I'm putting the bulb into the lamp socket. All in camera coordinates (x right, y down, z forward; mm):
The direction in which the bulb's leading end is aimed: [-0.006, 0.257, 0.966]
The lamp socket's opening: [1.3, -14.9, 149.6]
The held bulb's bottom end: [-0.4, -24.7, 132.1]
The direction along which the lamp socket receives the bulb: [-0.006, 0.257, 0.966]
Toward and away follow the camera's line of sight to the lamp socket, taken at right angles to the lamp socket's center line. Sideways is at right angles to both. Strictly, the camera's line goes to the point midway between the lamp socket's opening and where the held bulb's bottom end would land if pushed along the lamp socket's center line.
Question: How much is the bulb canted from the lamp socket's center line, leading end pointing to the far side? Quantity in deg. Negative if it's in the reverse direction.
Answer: 0
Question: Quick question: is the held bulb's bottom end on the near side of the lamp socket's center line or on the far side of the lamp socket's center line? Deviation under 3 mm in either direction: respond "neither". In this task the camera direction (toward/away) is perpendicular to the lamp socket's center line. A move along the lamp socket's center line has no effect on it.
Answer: Far side
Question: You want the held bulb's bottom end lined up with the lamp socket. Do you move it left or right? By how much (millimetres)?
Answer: 2 mm right
